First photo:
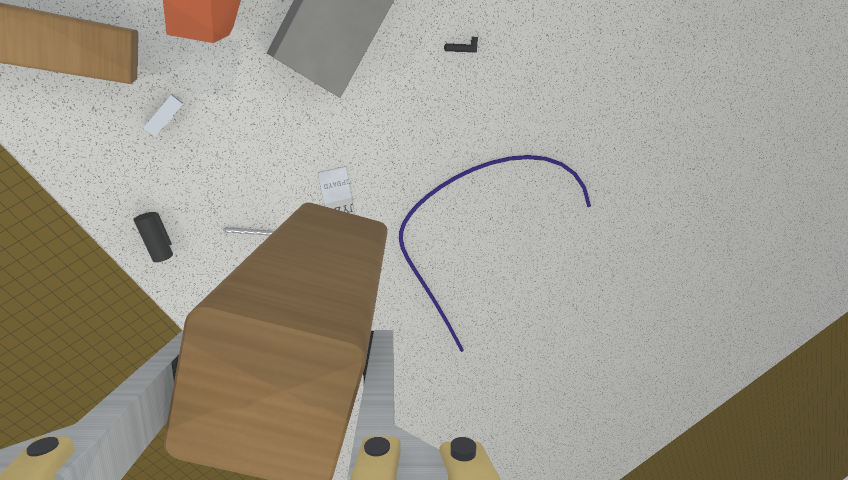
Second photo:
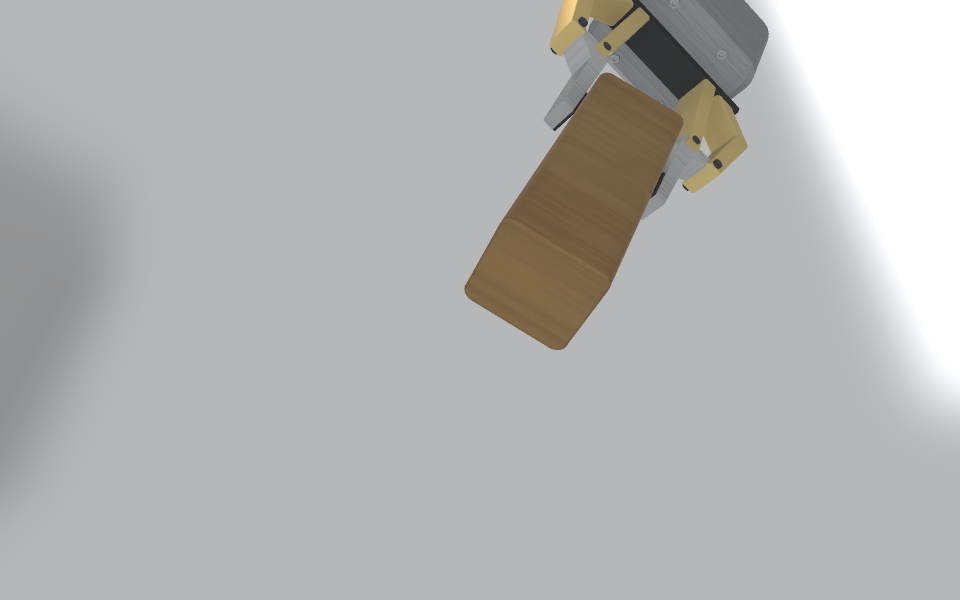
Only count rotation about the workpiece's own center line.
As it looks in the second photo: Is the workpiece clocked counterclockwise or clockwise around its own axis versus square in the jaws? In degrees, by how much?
16° counterclockwise
